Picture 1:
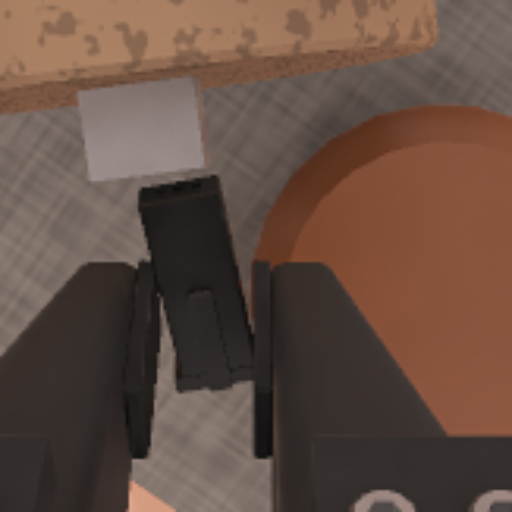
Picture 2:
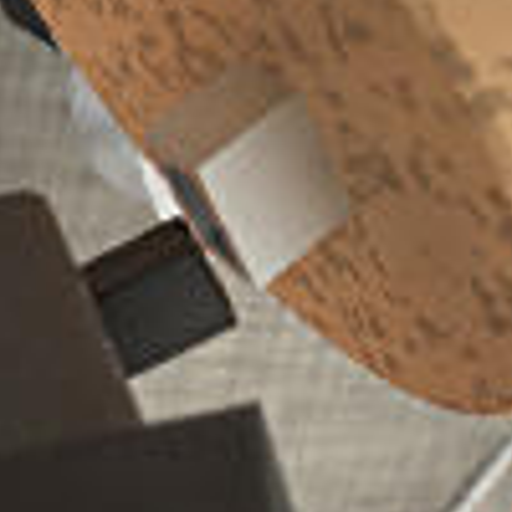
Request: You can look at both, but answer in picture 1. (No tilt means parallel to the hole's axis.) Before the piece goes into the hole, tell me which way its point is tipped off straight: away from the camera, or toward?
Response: Toward
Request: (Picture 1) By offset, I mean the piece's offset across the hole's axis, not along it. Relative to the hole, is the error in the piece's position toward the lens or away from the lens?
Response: Toward the lens
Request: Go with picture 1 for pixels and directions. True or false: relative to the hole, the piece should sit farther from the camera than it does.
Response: True
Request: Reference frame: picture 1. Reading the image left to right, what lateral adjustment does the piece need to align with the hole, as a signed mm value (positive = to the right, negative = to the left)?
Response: -2.5 mm
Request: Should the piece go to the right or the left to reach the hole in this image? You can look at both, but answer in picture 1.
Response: The left
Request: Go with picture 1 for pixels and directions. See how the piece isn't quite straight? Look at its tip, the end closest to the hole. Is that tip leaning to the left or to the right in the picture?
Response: Left
